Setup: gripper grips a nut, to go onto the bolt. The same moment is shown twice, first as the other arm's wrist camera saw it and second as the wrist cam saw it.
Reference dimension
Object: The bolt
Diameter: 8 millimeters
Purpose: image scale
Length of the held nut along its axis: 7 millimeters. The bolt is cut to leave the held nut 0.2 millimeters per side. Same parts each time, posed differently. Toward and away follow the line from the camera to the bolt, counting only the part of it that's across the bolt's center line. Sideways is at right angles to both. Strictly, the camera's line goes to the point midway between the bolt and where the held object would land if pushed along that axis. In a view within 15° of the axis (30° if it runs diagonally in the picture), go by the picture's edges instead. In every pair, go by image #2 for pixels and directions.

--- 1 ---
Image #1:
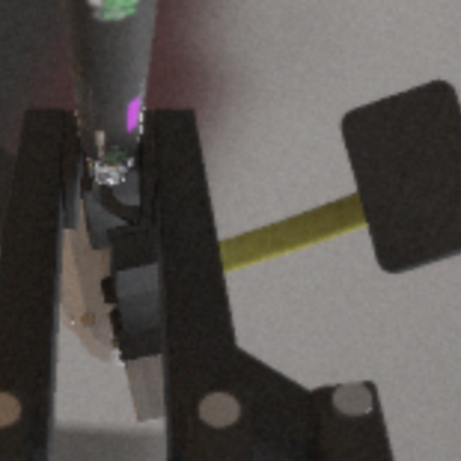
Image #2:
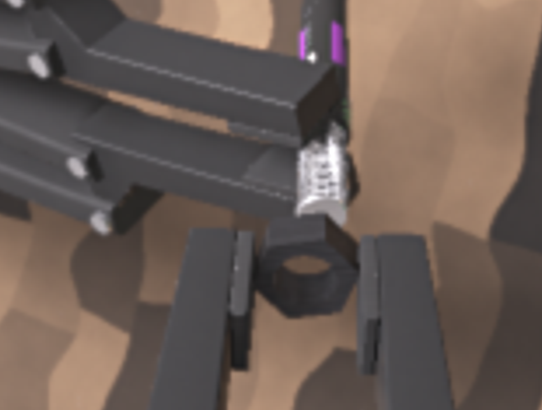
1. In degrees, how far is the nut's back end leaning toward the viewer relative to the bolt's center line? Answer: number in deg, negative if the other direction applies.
6
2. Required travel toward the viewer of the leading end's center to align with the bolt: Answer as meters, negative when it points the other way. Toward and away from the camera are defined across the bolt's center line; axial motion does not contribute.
-0.0042
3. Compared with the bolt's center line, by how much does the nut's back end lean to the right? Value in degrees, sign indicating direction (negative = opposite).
-1
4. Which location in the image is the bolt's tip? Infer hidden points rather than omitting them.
(322, 216)

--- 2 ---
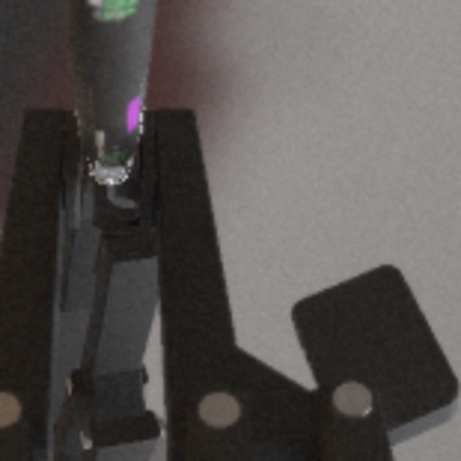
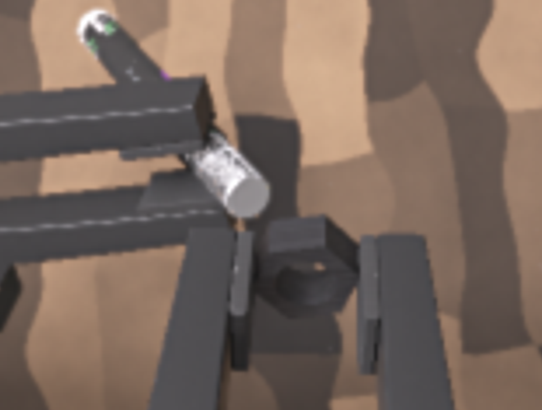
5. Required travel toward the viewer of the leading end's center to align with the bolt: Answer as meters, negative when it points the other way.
-0.0033
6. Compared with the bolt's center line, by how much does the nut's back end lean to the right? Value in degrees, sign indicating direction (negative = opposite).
-29
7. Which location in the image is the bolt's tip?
(248, 197)

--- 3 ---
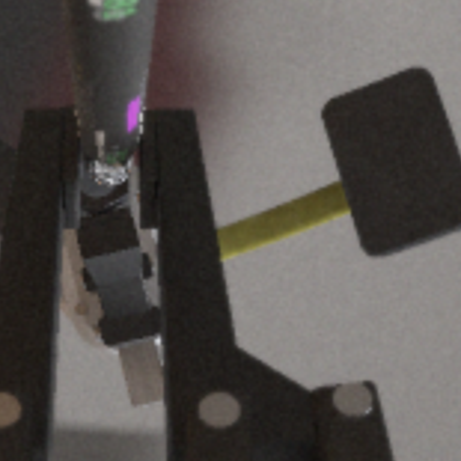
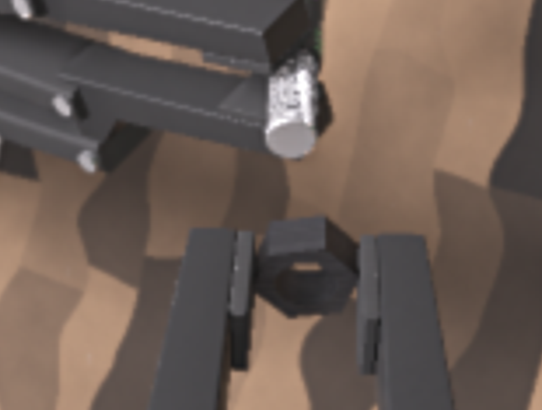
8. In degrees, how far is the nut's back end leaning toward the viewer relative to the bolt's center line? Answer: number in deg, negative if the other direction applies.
0
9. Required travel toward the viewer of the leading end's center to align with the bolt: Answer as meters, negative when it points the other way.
0.0019
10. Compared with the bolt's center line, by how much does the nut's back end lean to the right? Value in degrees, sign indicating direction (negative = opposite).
0
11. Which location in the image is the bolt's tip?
(290, 139)
